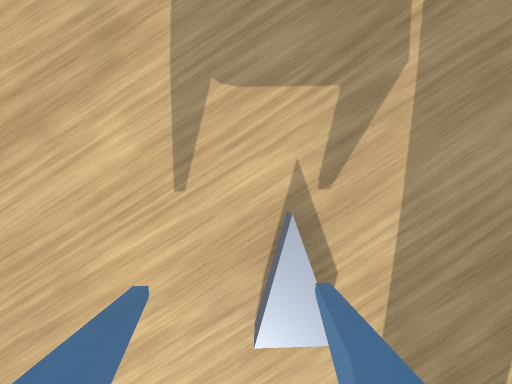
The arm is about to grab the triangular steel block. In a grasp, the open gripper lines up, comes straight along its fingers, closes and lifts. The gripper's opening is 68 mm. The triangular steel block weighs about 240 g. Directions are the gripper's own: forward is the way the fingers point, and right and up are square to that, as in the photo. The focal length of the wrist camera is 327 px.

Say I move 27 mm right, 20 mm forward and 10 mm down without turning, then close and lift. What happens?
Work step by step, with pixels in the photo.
Open fingertips: (221, 285) and (364, 283)
Their height above the table: 19 mm
Way in: clear.
The fingers overlap it by 8 mm from their tips.
Width at the pads: 25 mm
Once gripped, the pads press on it about 20° from head-on.
Weight: about 240 g
Center of mass: (292, 293)
The pads can hold that.
Answer: It's held firmly, and lifts cleanly.

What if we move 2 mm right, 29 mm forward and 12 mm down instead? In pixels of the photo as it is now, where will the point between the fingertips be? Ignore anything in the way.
(240, 278)

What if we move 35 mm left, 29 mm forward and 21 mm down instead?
(169, 295)

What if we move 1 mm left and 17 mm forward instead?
(233, 269)

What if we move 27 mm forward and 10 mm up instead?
(235, 239)
